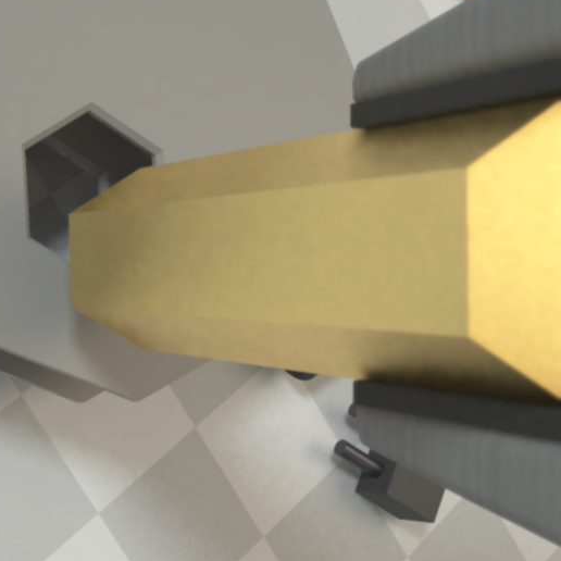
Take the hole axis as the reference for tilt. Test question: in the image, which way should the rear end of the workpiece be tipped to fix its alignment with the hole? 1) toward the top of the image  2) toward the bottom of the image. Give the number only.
1
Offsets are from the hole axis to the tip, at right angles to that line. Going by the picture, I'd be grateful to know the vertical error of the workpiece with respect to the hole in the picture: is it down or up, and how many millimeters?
Down, 10.3 mm
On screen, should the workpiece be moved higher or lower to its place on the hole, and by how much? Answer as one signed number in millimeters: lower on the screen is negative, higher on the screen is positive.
+10.3 mm
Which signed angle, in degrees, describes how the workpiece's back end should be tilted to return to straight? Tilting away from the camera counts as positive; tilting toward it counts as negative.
+6°
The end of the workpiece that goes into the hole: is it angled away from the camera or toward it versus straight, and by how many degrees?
Away from the camera, 6°
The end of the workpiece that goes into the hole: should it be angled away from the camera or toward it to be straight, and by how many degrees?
Toward the camera, 6°
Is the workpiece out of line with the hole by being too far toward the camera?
Yes
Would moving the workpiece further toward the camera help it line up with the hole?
No
